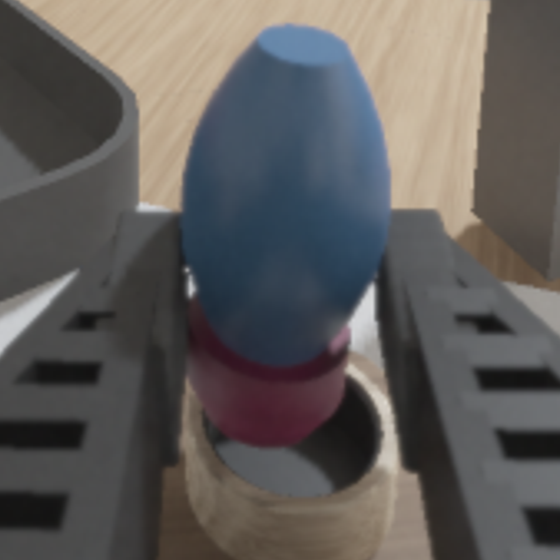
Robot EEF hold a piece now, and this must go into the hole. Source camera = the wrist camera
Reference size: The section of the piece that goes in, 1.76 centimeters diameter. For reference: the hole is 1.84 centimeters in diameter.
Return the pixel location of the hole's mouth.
(291,417)
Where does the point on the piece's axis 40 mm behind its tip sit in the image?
(300,70)
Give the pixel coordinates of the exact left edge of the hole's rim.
(208,407)
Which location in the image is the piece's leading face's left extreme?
(201,389)
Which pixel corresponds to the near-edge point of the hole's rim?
(290,489)
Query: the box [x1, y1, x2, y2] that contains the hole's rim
[208, 355, 376, 490]
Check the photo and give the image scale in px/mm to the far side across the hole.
7.2
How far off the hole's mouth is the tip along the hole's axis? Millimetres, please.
2 mm
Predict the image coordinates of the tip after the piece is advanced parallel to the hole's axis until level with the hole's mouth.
(258,413)
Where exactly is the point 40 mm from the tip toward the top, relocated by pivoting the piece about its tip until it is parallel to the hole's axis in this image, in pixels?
(268,68)
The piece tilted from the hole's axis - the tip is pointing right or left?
Left
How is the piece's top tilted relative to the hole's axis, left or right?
Right
